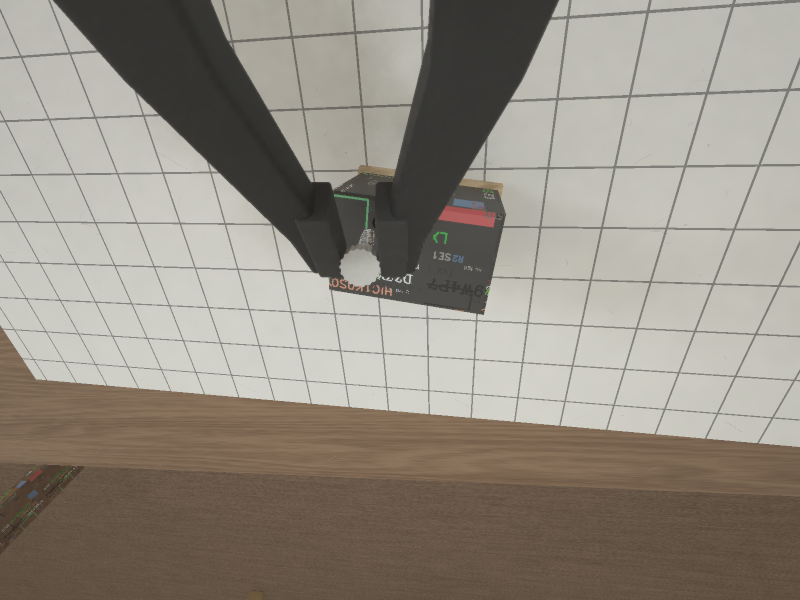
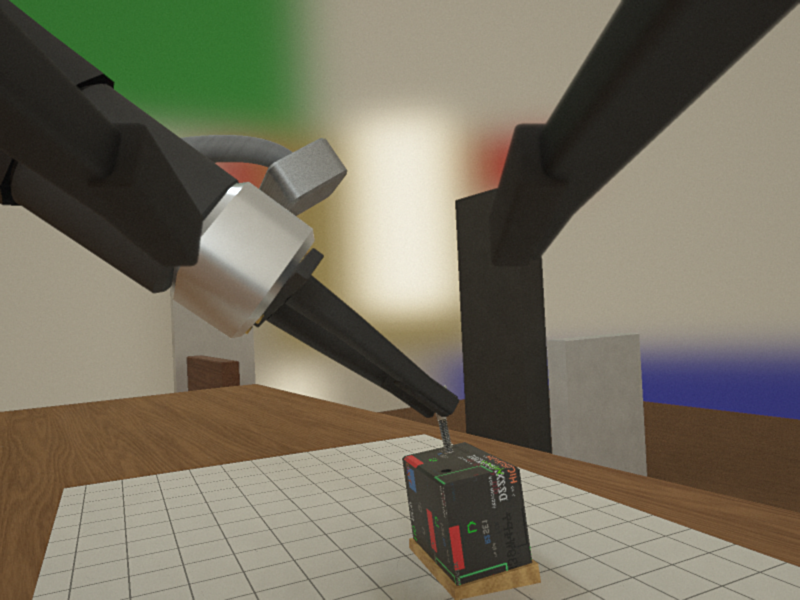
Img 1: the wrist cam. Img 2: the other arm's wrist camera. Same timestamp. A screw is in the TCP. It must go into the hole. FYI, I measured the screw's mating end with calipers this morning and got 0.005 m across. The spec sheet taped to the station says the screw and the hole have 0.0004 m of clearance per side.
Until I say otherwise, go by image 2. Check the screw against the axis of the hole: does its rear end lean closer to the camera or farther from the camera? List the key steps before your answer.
If it were straight, the screw would be seen about 75° from end-on
It's seen about 83° from end-on
Its rear end leans 83 - 75 = 8° farther from the camera, so its tip points closer to the camera
Final answer: farther
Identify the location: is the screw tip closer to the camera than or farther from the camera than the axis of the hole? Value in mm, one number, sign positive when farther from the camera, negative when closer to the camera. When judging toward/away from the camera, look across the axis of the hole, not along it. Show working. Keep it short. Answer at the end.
Image 2: tip at (448, 452), hole at (446, 470)
Image 1: tip at (368, 234), hole at (379, 223)
Let g be the gap along the axis, d the offset away from image 2's camera, and s the offset to the right in image 2
s ≈ 2.8 mm
In image 2 it looks 9.1 mm out along the axis: 0.96 g + 0.29 d = 9.1
In image 1 it looks -0.5 mm across the axis (right is positive): 0.98 d + 0.22 s = -0.5
Solving: g = 9.8 mm, d = -1.1 mm
Final answer: -1.1
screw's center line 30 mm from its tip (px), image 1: (361, 262)
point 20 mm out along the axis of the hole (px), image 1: (367, 237)
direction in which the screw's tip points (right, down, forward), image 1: [0.00, -0.43, 0.90]
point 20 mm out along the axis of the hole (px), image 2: (441, 433)
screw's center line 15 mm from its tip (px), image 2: (443, 424)
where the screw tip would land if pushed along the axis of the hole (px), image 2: (451, 470)
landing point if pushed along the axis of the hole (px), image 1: (374, 227)
